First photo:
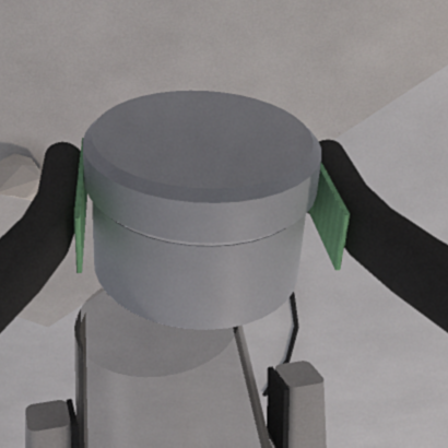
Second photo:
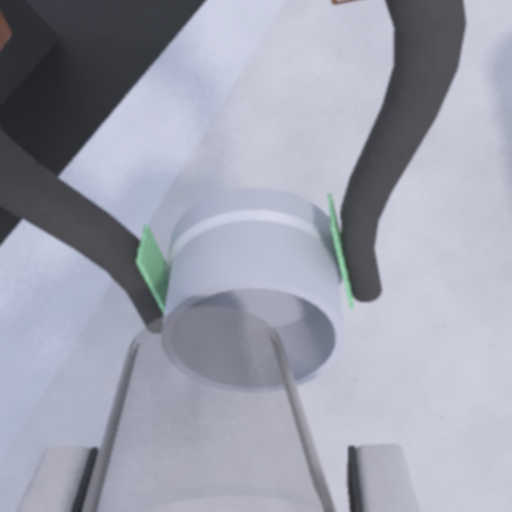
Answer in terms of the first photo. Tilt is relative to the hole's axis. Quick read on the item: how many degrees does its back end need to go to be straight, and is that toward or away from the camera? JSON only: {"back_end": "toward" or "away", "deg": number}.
{"back_end": "away", "deg": 3}

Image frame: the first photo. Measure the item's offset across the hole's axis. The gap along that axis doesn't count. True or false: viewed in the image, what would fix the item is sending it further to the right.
True

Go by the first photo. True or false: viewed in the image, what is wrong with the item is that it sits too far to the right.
False

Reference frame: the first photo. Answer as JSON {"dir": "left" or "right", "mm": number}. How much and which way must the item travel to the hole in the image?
{"dir": "right", "mm": 8}

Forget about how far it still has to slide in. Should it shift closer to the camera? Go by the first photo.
No

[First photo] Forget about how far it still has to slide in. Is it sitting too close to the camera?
Yes

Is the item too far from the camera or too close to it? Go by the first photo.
Too close to the camera, by 9 mm.

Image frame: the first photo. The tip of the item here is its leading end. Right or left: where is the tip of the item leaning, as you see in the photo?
left

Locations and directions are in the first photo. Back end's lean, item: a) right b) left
a

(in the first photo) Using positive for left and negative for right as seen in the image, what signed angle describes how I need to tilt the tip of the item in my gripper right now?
-7°
